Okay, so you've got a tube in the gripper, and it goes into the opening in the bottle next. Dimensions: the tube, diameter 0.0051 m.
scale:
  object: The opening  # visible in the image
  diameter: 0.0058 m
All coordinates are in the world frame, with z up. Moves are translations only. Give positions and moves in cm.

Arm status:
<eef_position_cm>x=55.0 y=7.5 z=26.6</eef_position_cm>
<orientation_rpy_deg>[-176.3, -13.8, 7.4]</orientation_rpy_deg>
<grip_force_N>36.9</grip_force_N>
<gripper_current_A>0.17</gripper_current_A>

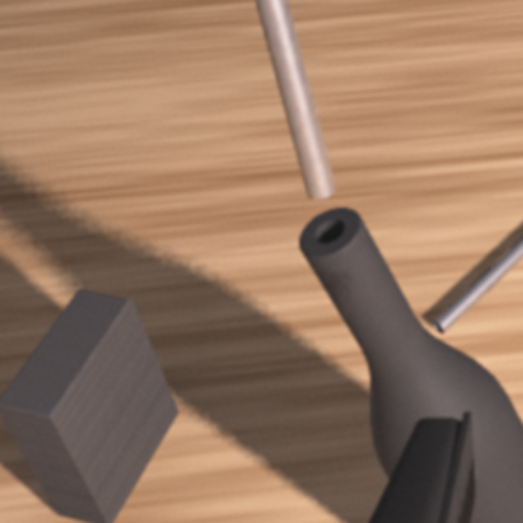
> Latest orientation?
[-176.3, -13.8, 7.4]
